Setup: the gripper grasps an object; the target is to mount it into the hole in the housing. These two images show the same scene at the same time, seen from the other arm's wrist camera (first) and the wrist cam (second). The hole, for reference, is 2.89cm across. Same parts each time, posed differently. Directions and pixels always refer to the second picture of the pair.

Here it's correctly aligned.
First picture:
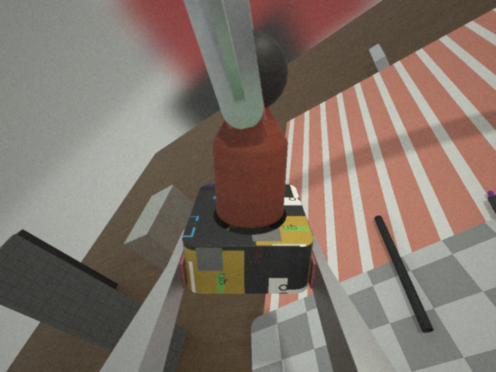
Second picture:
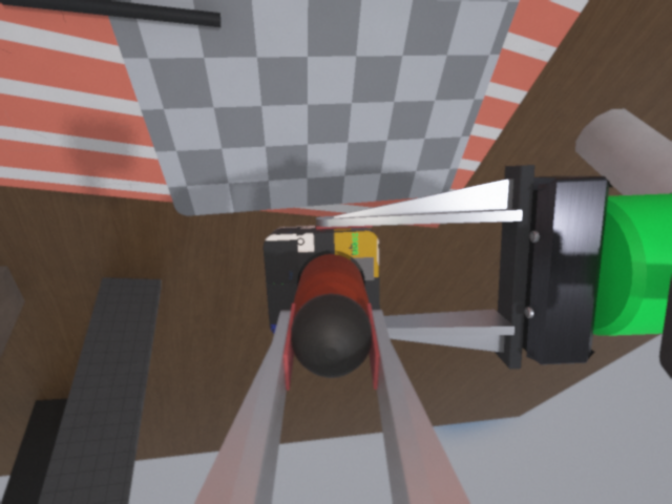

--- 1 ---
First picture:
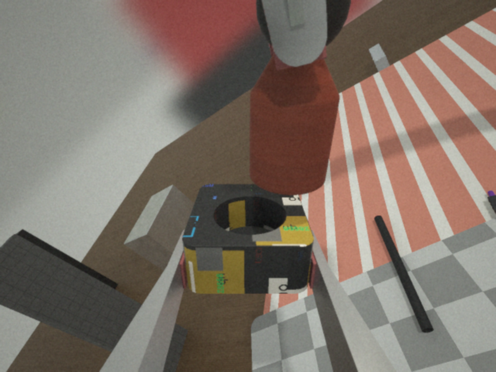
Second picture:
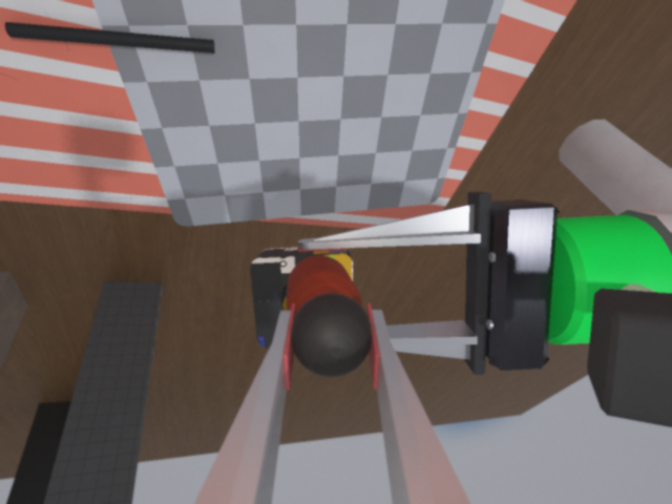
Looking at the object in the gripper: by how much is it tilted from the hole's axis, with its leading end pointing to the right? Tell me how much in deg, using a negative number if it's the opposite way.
-5.9

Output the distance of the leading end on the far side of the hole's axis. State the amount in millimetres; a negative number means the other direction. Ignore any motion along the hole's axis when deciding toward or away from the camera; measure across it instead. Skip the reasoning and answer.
-13.5

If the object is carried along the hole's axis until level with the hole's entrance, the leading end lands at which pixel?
(320, 273)

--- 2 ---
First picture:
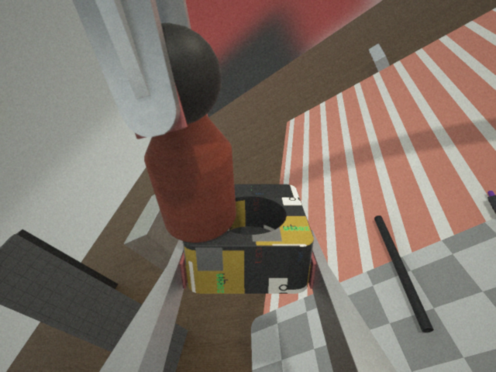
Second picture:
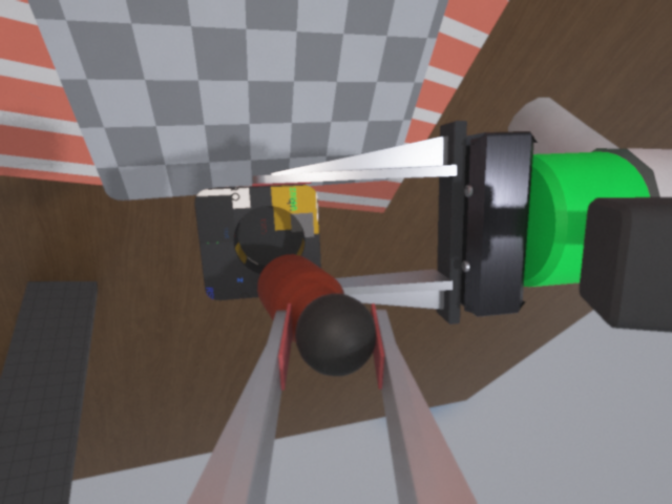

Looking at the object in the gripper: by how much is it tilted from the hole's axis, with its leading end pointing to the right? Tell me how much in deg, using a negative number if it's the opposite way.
-14.4

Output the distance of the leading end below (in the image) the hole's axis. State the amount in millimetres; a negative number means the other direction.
18.1

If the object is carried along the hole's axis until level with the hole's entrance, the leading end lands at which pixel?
(289, 282)

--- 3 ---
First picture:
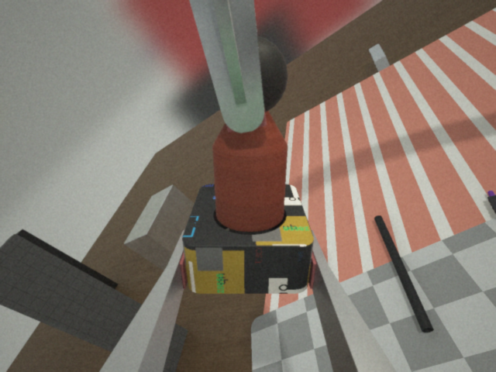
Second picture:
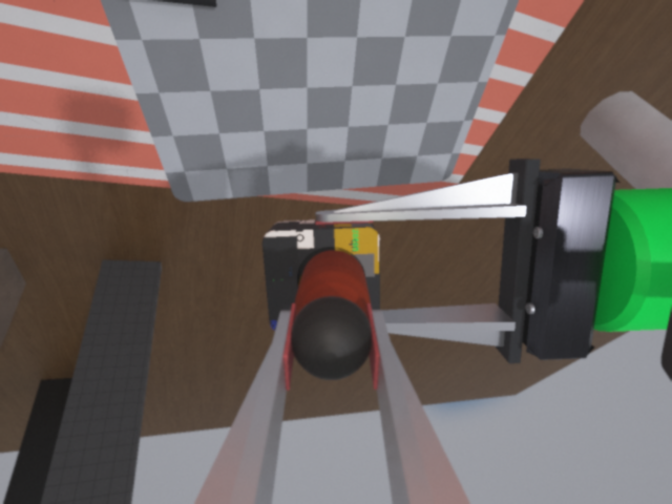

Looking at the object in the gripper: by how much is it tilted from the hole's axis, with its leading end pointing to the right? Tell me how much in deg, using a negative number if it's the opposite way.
1.1

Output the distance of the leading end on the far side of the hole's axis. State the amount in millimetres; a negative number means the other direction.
0.0

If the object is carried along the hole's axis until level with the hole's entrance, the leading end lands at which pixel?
(333, 279)
